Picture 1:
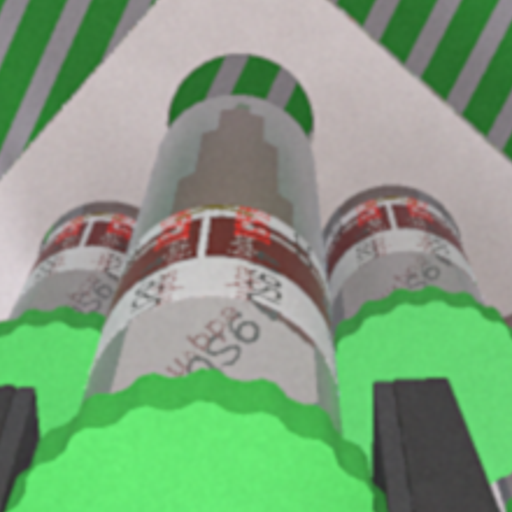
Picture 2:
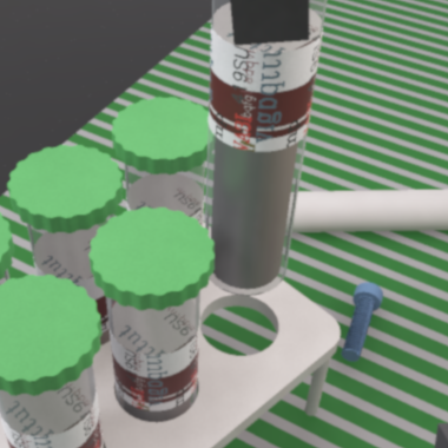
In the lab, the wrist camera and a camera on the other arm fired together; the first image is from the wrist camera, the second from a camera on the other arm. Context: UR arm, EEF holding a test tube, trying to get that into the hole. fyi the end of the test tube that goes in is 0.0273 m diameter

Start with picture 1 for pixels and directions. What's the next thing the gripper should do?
It's lined up and straight, so guide it straight in.
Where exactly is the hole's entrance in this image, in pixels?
(240, 125)
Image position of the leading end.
(235, 170)
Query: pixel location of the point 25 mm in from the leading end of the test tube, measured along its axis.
(230, 220)
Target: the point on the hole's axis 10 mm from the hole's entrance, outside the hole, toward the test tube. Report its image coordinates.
(239, 139)
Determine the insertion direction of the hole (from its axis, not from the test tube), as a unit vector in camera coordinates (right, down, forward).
[-0.01, -0.25, 0.97]
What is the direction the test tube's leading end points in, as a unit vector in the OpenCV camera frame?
[-0.01, -0.25, 0.97]
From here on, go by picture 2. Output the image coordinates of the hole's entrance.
(239, 324)
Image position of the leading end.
(244, 266)
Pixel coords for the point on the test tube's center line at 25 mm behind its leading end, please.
(249, 210)
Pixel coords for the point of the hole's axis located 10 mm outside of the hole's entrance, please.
(241, 306)
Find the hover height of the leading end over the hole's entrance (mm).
30
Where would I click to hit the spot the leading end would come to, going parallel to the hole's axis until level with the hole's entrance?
(239, 323)
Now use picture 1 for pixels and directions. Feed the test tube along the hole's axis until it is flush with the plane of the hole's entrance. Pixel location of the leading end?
(239, 125)
